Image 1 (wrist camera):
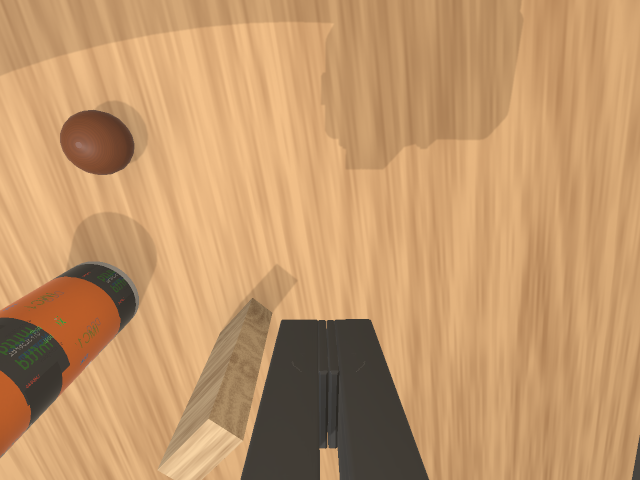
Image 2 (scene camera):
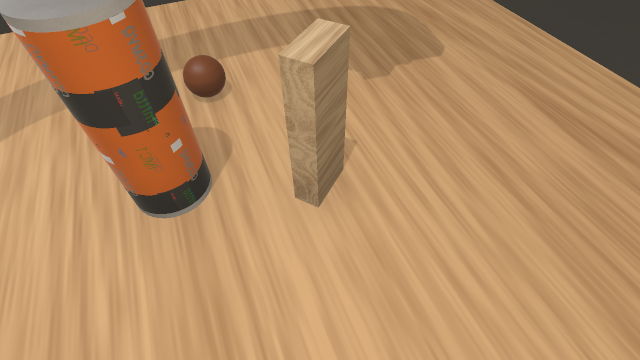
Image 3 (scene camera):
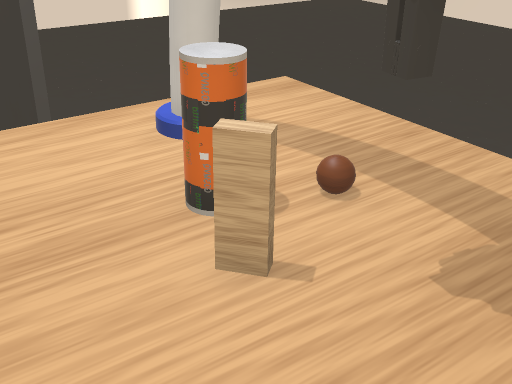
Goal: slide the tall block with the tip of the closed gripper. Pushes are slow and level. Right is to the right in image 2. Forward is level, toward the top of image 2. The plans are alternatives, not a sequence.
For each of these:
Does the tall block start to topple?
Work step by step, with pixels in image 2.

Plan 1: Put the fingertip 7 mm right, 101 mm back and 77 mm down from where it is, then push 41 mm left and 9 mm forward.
Center of mass: (318, 125)
Path: (390, 112) to (316, 103)
The push is 71 mm up, and the edge of the base is 10 mm past the center of mass.
Tipping takes table friction over about 0.1, and most tables have more.
Answer: Yes.

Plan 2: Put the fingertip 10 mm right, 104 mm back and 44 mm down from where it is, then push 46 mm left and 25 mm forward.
Center of mass: (318, 125)
Path: (409, 62) to (310, 37)
The push is 103 mm up, and the edge of the base is 11 mm past the center of mass.
Tipping takes table friction over about 0.1, and most tables have more.
Answer: Yes.
